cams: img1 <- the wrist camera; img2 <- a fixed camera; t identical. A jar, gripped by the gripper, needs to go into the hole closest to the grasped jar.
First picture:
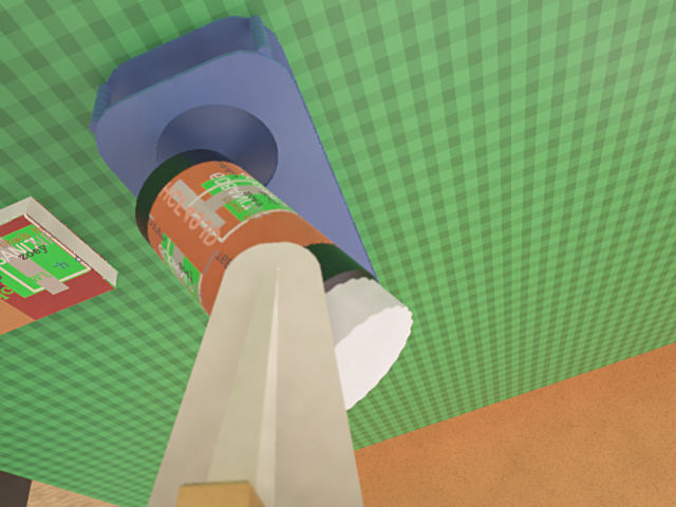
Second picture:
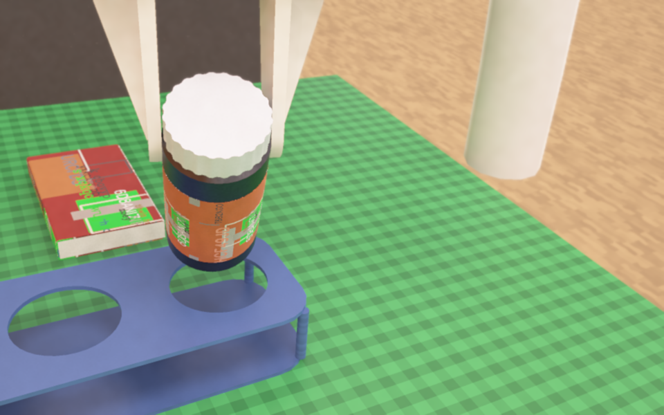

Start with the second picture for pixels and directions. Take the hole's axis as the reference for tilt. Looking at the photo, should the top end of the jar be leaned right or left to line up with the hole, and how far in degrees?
Left, 2.1°
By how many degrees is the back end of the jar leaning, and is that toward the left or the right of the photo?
2.1°, toward the right.
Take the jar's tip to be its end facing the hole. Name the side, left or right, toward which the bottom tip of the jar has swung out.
left
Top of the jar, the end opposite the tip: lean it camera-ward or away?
Away
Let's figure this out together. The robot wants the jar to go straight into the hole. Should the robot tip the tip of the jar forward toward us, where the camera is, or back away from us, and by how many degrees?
Forward toward us, 28.2 degrees.
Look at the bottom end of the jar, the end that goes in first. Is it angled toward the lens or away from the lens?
away
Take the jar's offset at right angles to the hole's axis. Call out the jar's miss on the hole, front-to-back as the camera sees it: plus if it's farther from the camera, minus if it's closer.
+11.7 mm
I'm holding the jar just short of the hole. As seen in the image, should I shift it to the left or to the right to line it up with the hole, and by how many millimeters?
To the right, 3.0 mm
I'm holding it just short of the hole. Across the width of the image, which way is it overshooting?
To the left.
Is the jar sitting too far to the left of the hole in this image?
Yes
